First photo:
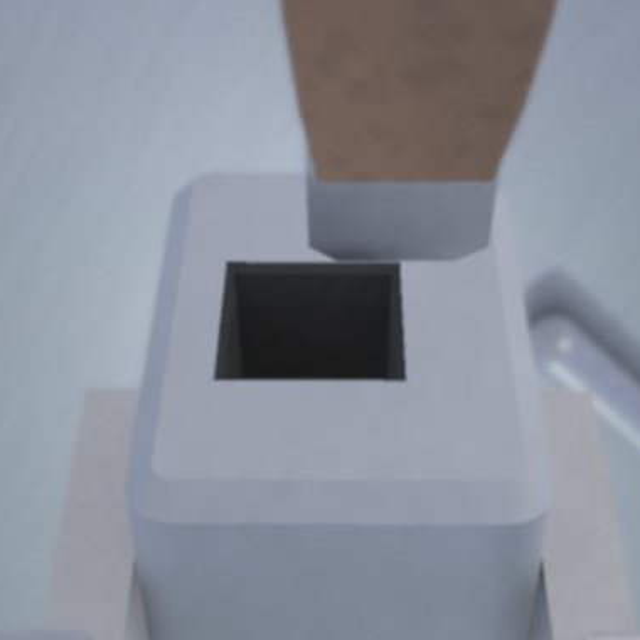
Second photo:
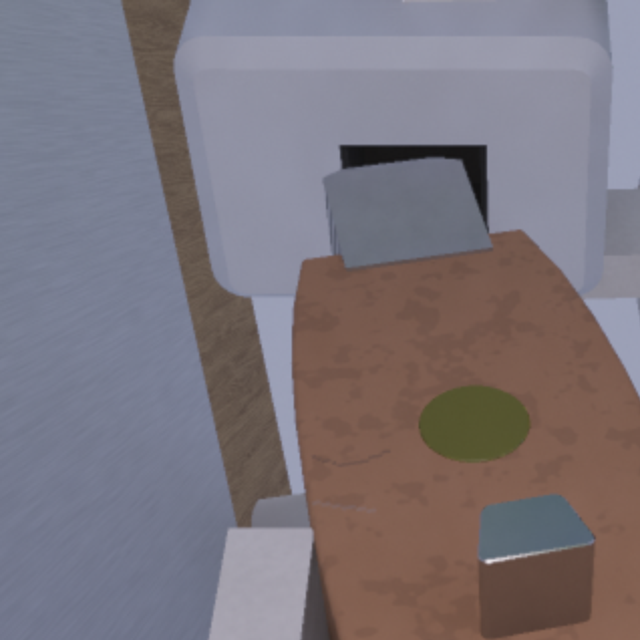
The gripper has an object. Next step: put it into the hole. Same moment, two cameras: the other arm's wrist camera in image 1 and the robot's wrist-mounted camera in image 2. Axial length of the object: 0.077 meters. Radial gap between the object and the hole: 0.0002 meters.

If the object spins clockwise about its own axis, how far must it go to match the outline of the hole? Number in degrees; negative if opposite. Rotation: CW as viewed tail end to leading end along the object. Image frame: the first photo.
0
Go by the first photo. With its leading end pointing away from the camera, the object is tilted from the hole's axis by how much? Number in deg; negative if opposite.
13
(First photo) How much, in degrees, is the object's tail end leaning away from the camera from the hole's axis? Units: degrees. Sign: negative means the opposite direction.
-13
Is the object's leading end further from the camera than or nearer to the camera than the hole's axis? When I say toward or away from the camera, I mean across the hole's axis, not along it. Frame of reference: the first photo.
further
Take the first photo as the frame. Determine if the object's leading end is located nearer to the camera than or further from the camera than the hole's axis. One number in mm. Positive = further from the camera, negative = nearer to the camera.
1.9
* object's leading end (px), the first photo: (394, 215)
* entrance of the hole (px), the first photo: (311, 318)
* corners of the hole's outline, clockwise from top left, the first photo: (234, 266), (392, 267), (397, 374), (223, 374)
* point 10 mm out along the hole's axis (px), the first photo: (310, 212)
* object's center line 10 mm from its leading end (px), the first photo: (399, 117)
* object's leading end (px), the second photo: (389, 203)
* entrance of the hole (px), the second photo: (416, 207)
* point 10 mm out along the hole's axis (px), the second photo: (412, 268)
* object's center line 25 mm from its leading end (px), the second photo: (441, 376)
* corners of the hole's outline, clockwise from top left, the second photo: (346, 150), (479, 151), (482, 260), (357, 260)
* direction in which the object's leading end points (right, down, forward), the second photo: [-0.24, -0.73, 0.64]
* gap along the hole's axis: 8.5 mm
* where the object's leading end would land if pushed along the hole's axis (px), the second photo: (394, 152)
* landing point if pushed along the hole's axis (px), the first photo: (391, 303)
